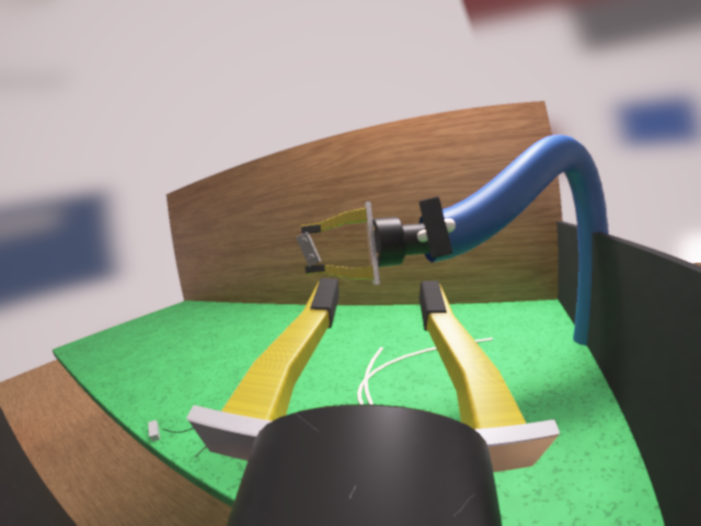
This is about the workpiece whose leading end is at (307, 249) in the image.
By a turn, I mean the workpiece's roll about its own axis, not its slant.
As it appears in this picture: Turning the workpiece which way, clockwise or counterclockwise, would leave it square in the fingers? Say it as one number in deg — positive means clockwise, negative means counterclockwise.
19

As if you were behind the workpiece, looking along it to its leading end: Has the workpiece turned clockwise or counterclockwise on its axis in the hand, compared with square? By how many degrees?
clockwise, 19 degrees

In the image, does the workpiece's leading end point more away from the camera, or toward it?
toward
